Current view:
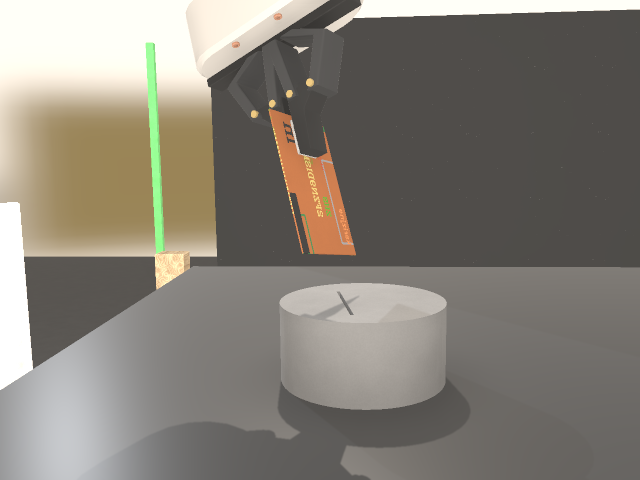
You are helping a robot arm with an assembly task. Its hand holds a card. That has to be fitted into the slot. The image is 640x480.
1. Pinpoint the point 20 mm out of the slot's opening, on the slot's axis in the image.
(344, 267)
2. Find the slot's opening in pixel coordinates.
(344, 302)
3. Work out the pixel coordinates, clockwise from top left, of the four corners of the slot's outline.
(336, 291), (339, 291), (353, 314), (350, 315)
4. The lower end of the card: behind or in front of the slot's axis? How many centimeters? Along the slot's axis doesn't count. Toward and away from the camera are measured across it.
Unclear from this view: probably between 0.8 cm behind and 1.9 cm behind. A closer look or another angle would help.
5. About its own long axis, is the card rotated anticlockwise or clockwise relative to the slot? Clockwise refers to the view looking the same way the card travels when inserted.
Clockwise
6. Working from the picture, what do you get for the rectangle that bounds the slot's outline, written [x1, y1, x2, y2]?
[336, 291, 353, 315]
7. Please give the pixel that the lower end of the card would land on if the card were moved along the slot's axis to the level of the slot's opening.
(331, 297)
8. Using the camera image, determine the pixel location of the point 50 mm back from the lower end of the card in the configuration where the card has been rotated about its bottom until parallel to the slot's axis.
(329, 166)
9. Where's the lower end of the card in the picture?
(330, 254)
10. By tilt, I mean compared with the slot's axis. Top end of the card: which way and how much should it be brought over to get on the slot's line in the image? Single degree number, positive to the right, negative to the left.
13.2°
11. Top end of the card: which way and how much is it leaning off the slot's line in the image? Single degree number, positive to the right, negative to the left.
-13.2°
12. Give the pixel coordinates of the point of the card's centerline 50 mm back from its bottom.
(311, 173)
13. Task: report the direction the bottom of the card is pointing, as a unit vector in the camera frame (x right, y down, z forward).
[0.23, 0.95, -0.20]
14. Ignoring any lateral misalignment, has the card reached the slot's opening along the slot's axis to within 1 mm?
No
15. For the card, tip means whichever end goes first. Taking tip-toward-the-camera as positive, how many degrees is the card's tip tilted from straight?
19.8 degrees
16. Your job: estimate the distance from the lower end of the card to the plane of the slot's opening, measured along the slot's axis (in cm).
2.5 cm
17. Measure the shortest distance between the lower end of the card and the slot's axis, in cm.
1.4 cm
